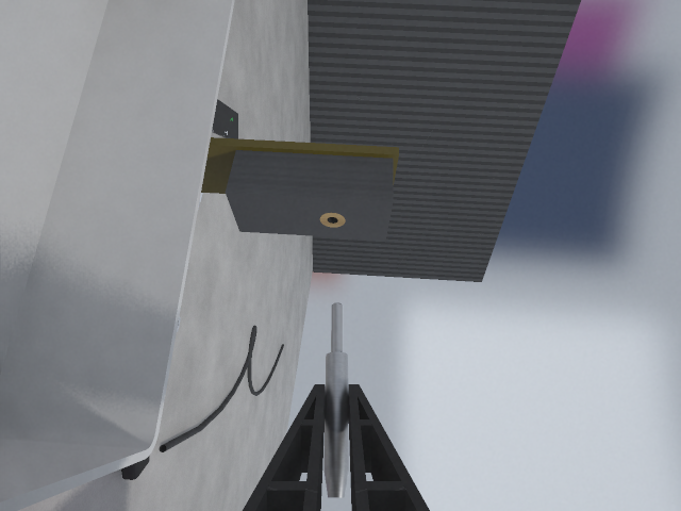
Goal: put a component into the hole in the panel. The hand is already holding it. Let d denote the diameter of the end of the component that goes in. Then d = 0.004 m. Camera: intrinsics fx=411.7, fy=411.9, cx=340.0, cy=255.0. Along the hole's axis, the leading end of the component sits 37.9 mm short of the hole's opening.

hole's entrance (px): (332, 220)
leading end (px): (337, 304)
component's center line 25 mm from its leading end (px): (336, 376)
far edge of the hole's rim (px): (332, 223)
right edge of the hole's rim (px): (338, 220)
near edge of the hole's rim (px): (332, 216)
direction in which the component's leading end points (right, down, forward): [0.00, -0.87, 0.50]
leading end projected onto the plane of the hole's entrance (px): (343, 215)
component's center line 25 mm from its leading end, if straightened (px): (332, 376)
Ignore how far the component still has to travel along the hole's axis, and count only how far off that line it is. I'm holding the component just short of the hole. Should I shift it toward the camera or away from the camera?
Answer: I should shift it away from the camera.
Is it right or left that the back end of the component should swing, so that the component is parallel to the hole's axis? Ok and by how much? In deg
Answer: 4° left
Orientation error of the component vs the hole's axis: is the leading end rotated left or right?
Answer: left
